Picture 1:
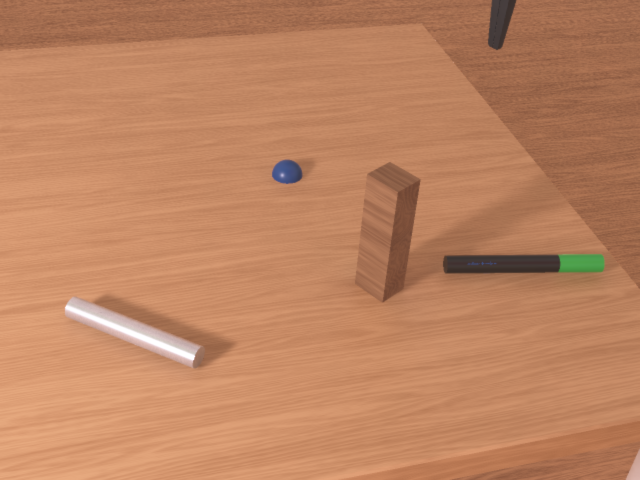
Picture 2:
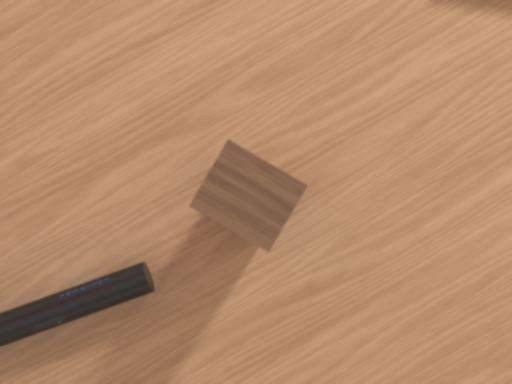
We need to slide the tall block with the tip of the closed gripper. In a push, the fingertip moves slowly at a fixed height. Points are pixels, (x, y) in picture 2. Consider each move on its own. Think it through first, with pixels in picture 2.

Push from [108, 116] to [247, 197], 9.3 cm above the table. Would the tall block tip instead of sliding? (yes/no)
Center of mass: [249, 198]
The push is 9.3 cm up, and the edge of the base is 1.6 cm past the center of mass.
Tipping takes table friction over about 0.2, and most tables have more.
Answer: yes

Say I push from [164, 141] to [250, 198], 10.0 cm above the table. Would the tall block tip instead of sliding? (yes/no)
Center of mass: [249, 198]
The push is 10.0 cm up, and the edge of the base is 1.6 cm past the center of mass.
Tipping takes table friction over about 0.2, and most tables have more.
Answer: yes
